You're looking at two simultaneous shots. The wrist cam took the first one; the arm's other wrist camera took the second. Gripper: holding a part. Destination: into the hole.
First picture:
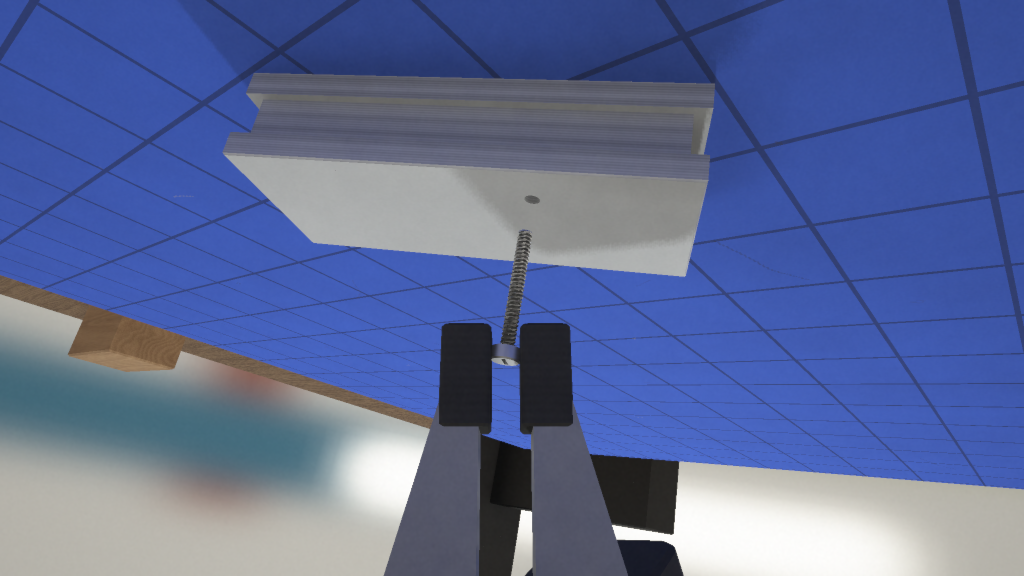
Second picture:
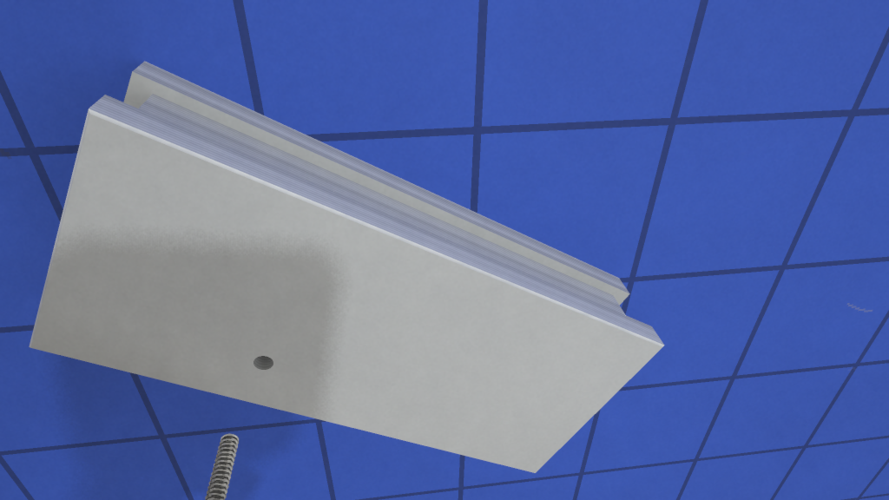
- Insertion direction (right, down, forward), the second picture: [-0.13, -0.56, 0.82]
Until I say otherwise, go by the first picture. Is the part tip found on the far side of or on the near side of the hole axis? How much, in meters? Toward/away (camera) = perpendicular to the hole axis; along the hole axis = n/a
0.007 m to the near side
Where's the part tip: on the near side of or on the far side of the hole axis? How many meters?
0.007 m to the near side
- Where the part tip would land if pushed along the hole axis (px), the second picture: (241, 385)
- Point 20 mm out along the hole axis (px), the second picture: (245, 460)
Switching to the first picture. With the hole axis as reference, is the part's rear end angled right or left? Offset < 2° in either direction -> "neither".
neither
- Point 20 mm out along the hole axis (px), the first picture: (516, 283)
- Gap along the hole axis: 0.012 m
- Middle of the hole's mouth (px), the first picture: (532, 199)
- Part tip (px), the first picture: (525, 232)
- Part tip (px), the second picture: (230, 438)
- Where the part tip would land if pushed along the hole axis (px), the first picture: (534, 182)
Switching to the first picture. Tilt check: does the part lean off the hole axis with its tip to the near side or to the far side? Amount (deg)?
0°
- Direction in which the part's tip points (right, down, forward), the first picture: [0.15, -0.92, 0.35]
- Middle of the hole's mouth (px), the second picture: (263, 362)
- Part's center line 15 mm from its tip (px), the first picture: (514, 301)
